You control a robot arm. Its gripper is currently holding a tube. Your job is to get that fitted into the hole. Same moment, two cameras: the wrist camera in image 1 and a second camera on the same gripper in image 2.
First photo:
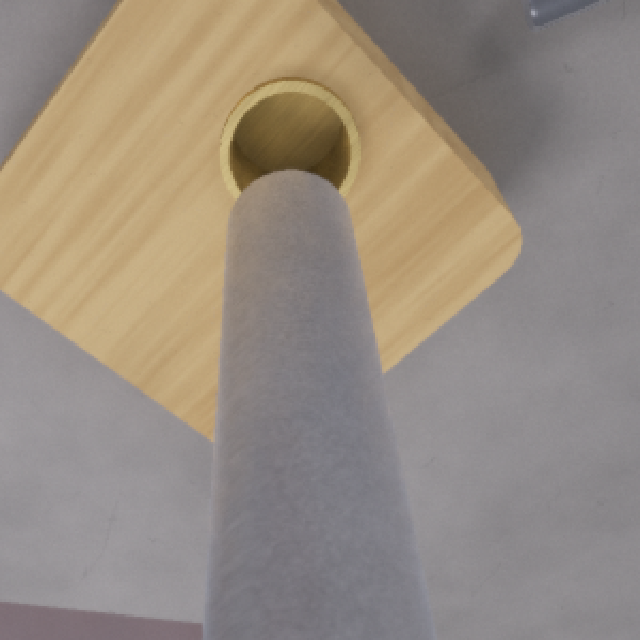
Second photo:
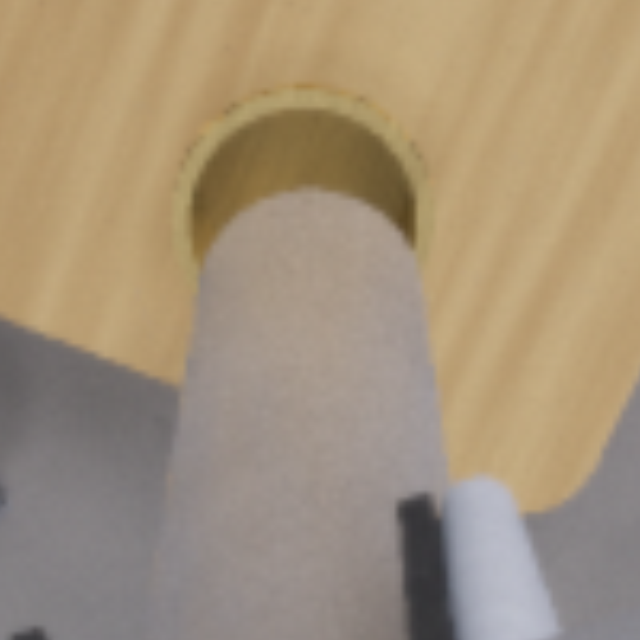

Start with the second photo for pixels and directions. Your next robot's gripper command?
It's lined up and straight, so push it straight in.
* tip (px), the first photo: (289, 233)
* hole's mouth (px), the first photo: (289, 156)
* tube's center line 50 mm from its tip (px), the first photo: (301, 410)
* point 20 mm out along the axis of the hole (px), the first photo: (293, 197)
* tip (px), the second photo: (309, 302)
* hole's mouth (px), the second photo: (302, 223)
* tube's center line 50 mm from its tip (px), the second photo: (308, 486)
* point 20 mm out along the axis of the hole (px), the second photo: (301, 273)
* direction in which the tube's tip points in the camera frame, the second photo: [0.04, -0.43, 0.90]
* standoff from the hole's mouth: 33.3 mm
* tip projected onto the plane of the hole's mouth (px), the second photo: (310, 215)
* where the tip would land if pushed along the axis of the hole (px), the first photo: (284, 159)
